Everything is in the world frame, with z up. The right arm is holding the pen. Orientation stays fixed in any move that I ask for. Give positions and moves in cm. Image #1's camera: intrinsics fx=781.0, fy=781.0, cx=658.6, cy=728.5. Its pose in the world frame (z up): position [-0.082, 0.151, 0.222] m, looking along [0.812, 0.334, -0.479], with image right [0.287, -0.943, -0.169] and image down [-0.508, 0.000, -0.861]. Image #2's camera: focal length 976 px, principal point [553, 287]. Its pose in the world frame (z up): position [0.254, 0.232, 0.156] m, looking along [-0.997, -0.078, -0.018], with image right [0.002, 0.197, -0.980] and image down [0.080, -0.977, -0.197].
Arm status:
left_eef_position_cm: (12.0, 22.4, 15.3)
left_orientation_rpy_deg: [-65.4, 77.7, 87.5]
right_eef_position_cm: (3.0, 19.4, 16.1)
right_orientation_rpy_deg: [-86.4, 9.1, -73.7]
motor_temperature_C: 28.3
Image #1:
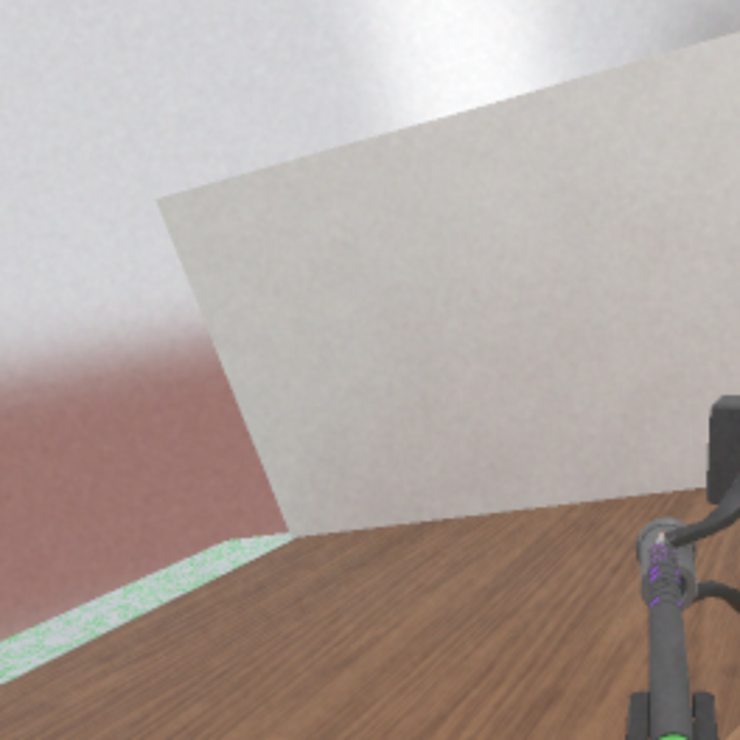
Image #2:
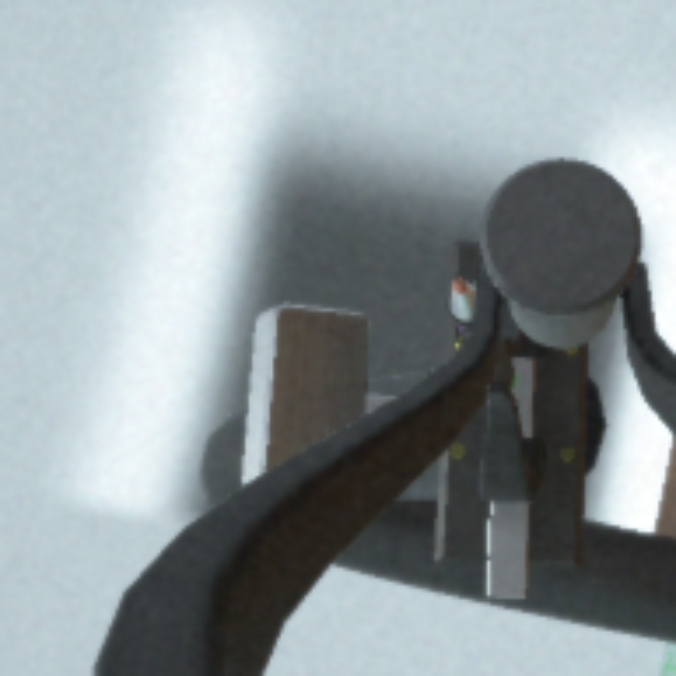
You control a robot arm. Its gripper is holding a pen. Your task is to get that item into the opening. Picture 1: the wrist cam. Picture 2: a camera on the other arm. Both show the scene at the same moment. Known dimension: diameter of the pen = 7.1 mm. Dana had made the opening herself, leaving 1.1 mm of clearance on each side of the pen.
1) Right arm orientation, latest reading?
[-86.4, 9.1, -73.7]
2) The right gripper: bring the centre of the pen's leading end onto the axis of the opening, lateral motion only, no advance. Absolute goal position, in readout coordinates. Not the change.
(3.1, 19.5, 14.5)
